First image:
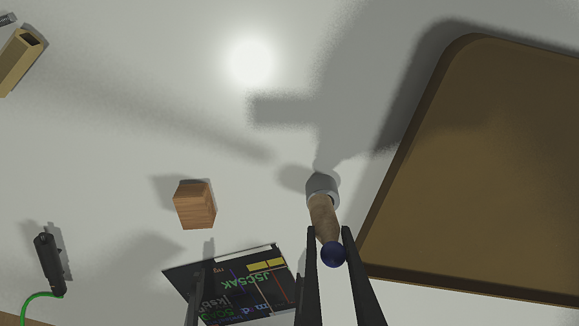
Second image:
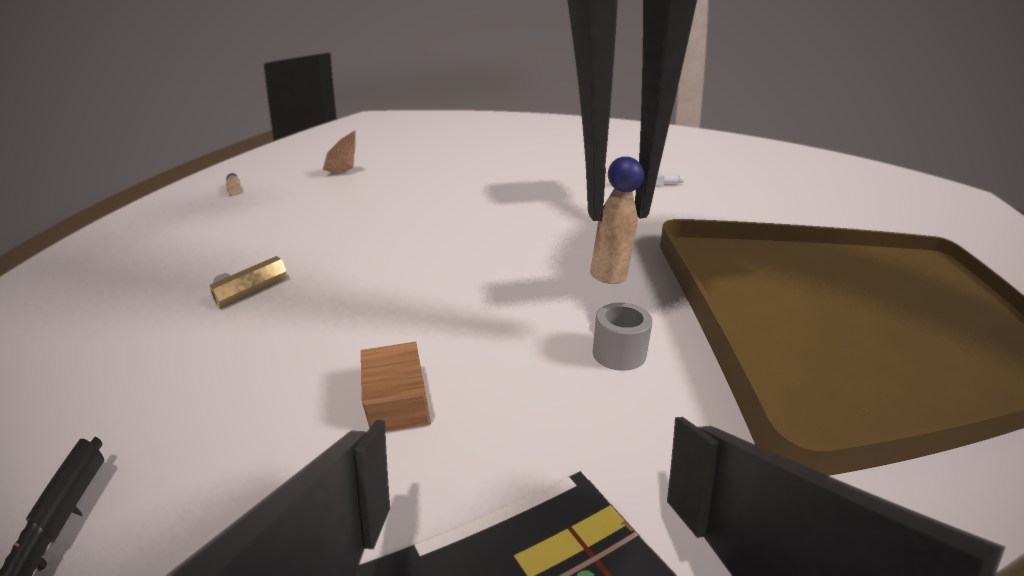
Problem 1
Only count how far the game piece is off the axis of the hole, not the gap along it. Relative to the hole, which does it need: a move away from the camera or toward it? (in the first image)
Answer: away

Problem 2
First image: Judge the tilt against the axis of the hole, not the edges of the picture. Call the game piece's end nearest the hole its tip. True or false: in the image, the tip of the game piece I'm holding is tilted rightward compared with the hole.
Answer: False

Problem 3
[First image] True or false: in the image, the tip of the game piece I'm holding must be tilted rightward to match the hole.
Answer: True

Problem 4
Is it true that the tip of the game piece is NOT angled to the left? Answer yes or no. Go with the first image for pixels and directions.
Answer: no

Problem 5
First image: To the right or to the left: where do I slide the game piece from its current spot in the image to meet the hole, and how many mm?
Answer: To the right, 2.1 mm

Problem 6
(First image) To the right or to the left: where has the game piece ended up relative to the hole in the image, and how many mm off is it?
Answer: To the left, 2.1 mm

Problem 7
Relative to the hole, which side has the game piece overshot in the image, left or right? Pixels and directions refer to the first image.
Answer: Left
